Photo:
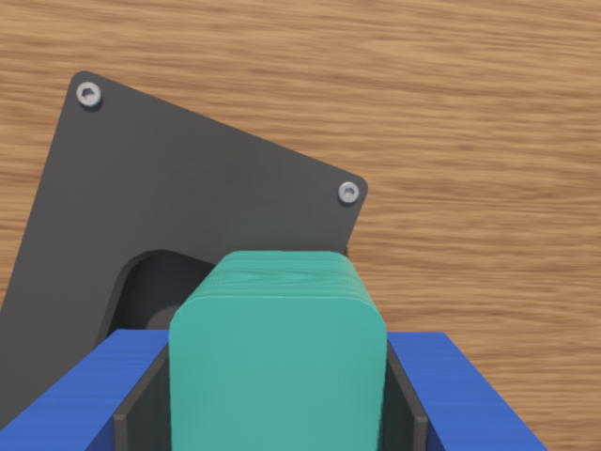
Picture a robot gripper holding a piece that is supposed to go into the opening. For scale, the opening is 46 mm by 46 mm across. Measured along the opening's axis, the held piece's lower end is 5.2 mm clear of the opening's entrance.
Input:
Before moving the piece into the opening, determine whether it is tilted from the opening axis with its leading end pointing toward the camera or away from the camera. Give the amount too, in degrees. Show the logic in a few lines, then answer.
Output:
If it were straight, the piece would be seen about 22° from end-on
It's seen about 19° from end-on
Its rear end leans 22 - 19 = 3° toward the camera, so its leading end points away from the camera
Final answer: Away, 3 deg
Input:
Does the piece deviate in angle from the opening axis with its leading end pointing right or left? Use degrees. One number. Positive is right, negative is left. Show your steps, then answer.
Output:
Leading end at x=285, y=319
30 mm back along its center line: x=281, y=365
If it were straight, that would be at x=298, y=371
The difference has a component of 17.7 px left
At about 4.61 px/mm, that's 17.7 / 4.61 = 3.8 mm
Its rear end leans asin(3.8 / 30) = 7° that way, so its leading end points right
Final answer: 7
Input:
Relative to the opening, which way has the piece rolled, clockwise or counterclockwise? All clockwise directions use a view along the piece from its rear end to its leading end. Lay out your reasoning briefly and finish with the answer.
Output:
Across its leading end, its midline runs from x=216, y=318 to x=355, y=320
Matched to the opening, that would run from x=219, y=295 to x=350, y=343
So it's rolled about 20° counterclockwise
Final answer: Counterclockwise
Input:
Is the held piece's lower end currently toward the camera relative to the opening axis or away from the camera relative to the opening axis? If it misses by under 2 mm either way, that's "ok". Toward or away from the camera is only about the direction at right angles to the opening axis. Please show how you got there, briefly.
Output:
Leading end at x=285, y=319, opening at x=189, y=345
Gap along the axis ≈ 5.2 mm
Pushed straight in, it lands at x=283, y=313
Its miss has a component of 32.2 px toward the camera
Scale that way ≈ 3.27 px/mm
Offset = 32.2 / 3.27 = 9.8 mm
Final answer: Toward
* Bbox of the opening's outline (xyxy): [85, 246, 291, 435]
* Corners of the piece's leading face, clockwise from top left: x=215, y=250, x=356, y=251, x=353, y=386, x=216, y=385
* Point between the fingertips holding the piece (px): x=280, y=379
